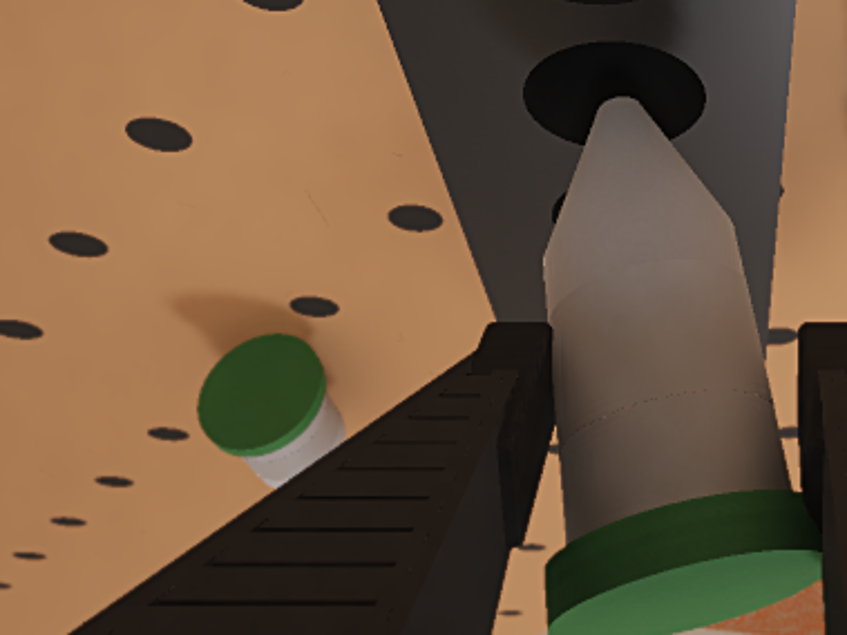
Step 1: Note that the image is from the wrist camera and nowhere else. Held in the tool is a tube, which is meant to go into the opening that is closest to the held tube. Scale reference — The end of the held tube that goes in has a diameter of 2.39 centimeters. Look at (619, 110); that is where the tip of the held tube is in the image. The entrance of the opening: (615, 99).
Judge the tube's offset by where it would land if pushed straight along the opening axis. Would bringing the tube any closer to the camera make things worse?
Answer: No

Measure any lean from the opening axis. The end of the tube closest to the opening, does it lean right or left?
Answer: It leans left.

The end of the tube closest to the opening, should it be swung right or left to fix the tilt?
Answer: It should be swung right.

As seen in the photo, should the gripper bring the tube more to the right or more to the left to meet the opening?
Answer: It should bring it more to the left.

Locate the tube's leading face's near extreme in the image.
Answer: (620, 97)

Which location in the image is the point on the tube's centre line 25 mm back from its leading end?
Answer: (644, 274)

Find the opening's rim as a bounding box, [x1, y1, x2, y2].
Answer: [522, 41, 705, 149]

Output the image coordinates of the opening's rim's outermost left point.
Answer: (522, 94)

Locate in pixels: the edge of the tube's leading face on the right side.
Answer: (640, 108)

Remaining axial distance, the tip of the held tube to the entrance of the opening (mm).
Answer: 0.7 mm

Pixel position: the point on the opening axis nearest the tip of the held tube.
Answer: (615, 103)

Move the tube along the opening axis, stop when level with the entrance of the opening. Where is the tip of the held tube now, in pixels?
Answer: (619, 106)
